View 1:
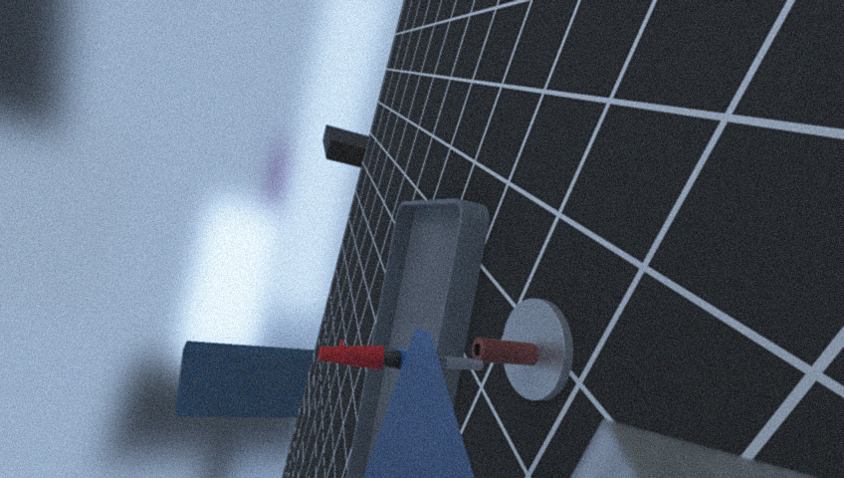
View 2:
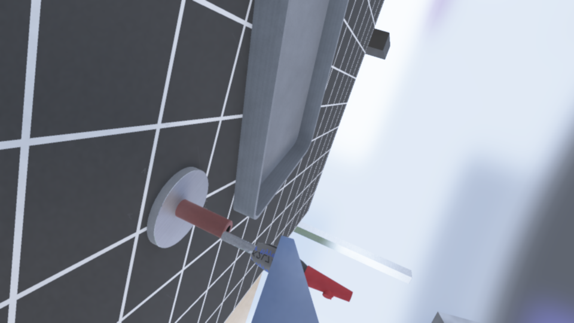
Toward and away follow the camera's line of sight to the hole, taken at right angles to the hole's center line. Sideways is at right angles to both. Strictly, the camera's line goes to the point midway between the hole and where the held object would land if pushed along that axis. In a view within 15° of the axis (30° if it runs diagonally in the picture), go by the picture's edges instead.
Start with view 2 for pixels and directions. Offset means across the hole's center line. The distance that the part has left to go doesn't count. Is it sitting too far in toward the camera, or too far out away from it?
Too far in toward the camera
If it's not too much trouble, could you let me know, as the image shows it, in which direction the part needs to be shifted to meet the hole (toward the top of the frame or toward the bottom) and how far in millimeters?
Toward the top of the frame, 2 mm
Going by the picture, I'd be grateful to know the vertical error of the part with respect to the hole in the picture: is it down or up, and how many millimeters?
Down, 2 mm
